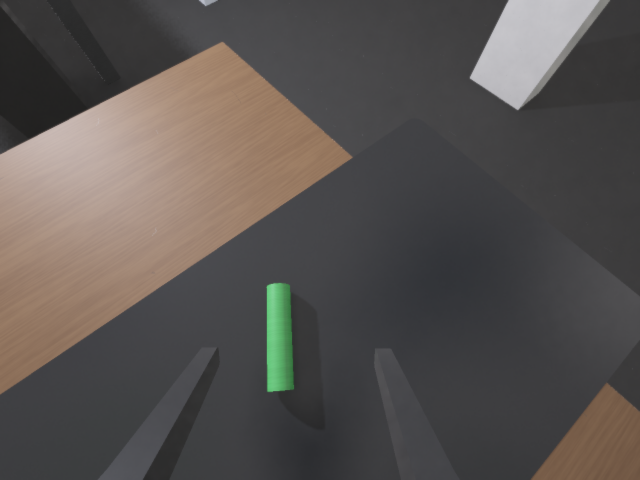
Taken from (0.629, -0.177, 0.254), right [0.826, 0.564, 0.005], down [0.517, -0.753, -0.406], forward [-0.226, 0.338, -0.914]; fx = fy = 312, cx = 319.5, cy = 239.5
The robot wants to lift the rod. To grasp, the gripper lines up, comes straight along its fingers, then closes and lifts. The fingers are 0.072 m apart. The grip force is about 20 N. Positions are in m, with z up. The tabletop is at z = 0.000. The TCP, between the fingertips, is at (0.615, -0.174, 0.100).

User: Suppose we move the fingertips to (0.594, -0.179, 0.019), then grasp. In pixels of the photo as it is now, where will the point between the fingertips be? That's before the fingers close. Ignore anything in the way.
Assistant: (275, 351)

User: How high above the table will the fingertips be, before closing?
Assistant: 0.019 m

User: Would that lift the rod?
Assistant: No.
